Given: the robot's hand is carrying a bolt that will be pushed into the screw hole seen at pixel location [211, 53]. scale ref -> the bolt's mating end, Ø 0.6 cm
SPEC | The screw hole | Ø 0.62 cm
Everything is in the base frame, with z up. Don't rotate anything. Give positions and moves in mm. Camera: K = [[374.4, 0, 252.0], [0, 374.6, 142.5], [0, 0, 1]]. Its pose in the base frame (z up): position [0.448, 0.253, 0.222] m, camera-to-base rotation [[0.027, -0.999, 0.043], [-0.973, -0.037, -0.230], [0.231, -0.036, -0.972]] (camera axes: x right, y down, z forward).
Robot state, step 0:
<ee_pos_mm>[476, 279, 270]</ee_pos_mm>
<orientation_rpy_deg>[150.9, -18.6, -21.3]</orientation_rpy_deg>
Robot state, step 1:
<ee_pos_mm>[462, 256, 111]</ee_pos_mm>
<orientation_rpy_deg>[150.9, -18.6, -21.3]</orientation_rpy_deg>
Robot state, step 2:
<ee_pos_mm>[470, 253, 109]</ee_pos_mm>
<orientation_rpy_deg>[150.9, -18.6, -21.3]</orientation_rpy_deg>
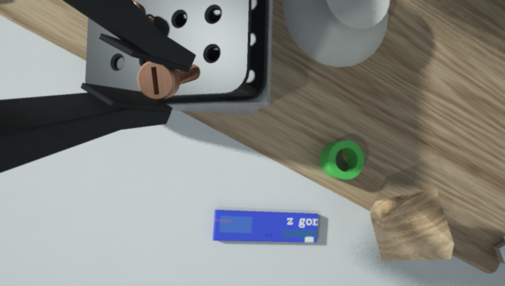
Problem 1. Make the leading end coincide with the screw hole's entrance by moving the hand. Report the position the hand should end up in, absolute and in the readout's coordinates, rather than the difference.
[484, 244, 87]

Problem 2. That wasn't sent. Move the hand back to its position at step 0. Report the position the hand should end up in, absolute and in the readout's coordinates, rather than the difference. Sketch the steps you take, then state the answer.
Now at [470, 253, 109]
Move by [6, 26, 161]
x: 470 + 6 = 476
y: 253 + 26 = 279
z: 109 + 161 = 270
Answer: [476, 279, 270]

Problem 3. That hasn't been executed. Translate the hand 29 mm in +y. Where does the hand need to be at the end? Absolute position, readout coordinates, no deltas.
[470, 282, 109]
